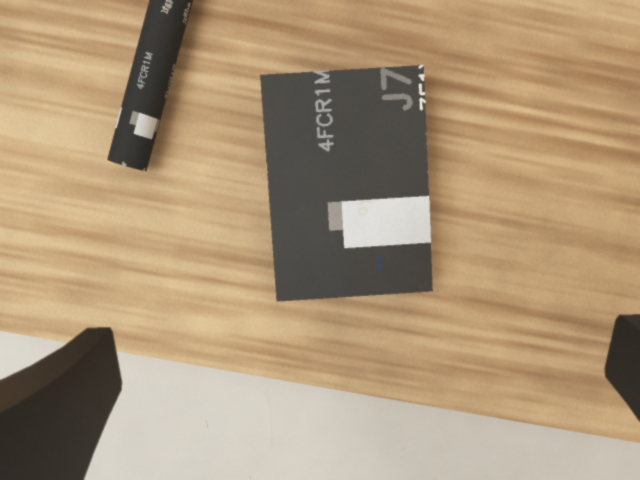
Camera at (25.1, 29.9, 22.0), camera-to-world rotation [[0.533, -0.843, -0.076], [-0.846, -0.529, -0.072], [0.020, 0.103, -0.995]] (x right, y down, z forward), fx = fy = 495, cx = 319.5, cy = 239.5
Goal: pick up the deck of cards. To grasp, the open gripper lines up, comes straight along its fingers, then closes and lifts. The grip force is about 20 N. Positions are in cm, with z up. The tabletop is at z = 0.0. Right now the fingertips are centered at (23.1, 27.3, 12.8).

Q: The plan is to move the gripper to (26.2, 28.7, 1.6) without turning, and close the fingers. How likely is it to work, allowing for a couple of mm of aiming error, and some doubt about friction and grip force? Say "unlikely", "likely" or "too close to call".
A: likely
